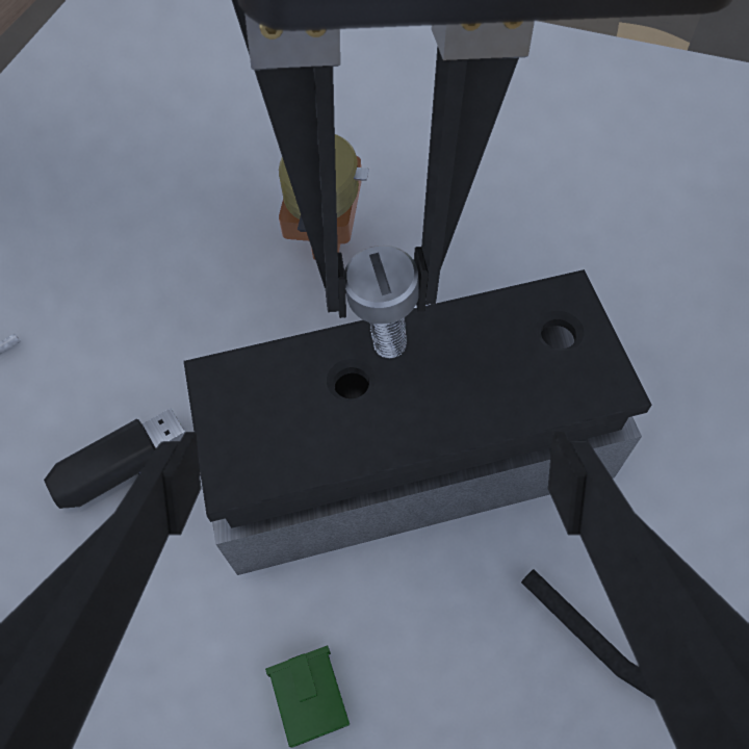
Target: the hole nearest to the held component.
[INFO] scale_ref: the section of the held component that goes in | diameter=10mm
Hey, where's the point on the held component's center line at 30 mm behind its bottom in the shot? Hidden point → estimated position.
(382, 288)
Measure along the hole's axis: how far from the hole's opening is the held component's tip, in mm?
10 mm
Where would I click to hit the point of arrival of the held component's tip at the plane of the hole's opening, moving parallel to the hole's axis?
(390, 362)
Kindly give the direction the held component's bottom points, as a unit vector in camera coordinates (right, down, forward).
[0.09, 0.45, 0.89]
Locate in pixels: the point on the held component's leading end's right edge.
(406, 342)
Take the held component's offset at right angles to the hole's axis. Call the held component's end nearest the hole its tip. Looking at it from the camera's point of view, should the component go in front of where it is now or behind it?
front
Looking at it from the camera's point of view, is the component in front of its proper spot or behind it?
behind
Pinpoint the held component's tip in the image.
(390, 344)
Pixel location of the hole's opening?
(350, 379)
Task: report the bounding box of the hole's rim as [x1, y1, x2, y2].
[332, 364, 368, 395]
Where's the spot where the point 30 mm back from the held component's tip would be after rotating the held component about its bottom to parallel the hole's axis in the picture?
(389, 282)
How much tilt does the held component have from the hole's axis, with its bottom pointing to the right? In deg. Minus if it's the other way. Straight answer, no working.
4
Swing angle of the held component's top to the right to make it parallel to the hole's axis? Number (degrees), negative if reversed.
4
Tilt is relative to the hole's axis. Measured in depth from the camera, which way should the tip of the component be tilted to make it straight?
Toward the camera
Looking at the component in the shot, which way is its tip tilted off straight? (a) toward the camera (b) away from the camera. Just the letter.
b
